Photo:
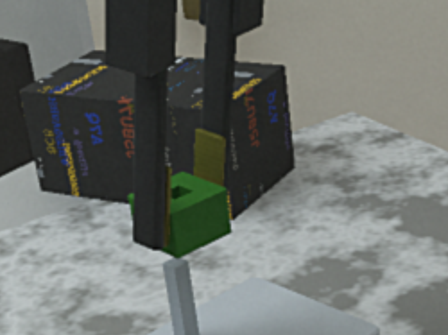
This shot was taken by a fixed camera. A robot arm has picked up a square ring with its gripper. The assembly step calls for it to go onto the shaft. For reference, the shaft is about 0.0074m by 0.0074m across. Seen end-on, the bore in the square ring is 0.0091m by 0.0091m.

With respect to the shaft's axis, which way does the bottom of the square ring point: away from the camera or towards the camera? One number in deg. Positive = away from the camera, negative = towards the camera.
0
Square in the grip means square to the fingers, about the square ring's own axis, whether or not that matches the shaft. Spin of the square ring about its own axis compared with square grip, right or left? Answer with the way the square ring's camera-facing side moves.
Left
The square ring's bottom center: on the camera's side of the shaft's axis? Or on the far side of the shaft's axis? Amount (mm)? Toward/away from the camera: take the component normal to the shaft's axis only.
Camera's side, 7.0 mm
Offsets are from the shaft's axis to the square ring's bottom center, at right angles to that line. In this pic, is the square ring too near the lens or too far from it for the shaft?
Too near
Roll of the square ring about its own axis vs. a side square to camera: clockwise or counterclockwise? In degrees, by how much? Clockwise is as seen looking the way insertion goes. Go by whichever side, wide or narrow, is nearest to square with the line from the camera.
Counterclockwise, 35°
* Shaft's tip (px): x=175, y=262
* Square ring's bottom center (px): x=183, y=236
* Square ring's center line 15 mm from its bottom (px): x=178, y=201
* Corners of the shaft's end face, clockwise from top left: x=162, y=263, x=176, y=256, x=188, y=261, x=174, y=268
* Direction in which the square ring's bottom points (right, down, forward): [0.10, 0.87, 0.49]
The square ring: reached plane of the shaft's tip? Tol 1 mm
No
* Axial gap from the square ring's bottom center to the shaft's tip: 14.1 mm
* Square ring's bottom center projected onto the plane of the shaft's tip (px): x=188, y=268
